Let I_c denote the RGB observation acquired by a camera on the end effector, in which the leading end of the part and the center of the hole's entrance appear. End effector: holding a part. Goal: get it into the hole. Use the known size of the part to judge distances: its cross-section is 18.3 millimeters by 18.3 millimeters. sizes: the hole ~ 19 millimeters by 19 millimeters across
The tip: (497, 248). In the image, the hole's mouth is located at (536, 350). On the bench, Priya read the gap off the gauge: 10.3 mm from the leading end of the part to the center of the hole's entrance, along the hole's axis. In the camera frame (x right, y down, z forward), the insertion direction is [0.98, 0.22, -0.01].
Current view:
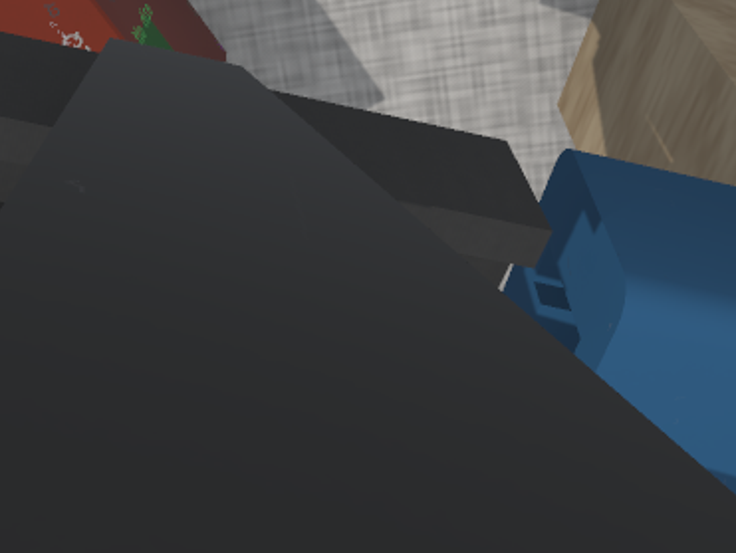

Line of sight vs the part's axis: 66 degrees
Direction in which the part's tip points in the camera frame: [0.97, 0.21, 0.12]
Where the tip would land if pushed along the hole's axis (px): (585, 268)
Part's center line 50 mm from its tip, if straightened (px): (71, 151)

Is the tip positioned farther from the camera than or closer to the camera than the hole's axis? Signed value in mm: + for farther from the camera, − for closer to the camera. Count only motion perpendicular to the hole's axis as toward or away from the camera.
-10.6

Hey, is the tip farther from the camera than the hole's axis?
No

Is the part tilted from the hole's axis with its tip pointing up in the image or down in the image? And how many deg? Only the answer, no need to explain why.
Up, 1 degree

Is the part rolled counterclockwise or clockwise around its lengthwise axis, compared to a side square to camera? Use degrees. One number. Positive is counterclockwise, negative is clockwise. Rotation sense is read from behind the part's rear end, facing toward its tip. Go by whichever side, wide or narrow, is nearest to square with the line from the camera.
-32

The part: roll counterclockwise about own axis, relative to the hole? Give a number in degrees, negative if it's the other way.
-1

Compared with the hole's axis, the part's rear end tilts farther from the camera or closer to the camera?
Closer

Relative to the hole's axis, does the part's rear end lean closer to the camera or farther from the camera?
Closer
